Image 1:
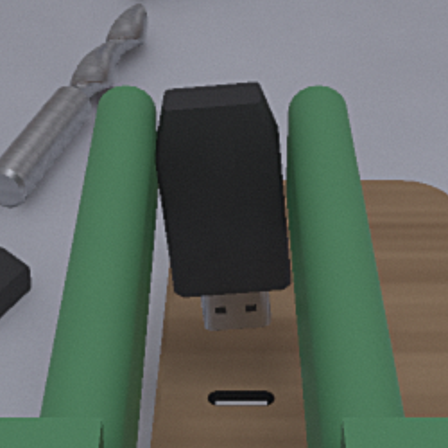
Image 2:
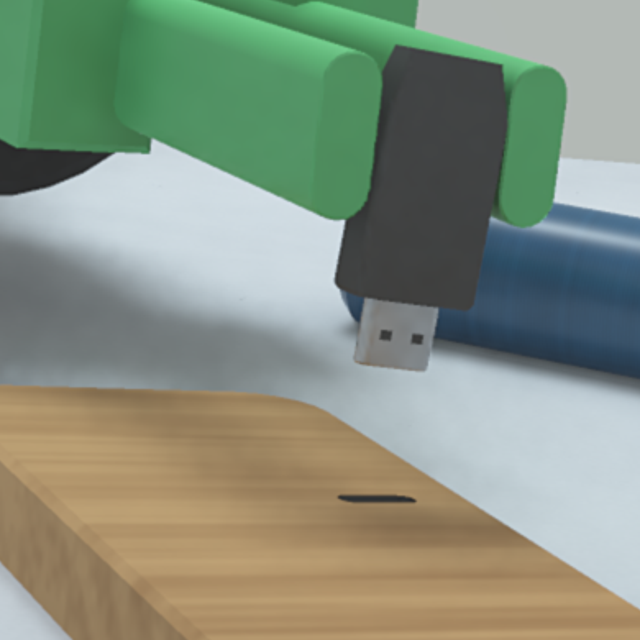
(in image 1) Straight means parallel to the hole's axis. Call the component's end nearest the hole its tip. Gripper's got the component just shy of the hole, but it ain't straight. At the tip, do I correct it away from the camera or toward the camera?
Toward
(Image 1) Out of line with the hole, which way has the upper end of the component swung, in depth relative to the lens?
Toward the lens
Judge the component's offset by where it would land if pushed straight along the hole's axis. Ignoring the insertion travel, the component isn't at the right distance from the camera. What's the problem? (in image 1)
It's too close to the camera.
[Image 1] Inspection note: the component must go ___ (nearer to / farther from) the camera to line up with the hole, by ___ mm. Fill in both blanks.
Farther from, 2 mm
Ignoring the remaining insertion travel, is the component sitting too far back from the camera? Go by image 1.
No.
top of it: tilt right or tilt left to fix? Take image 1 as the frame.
right
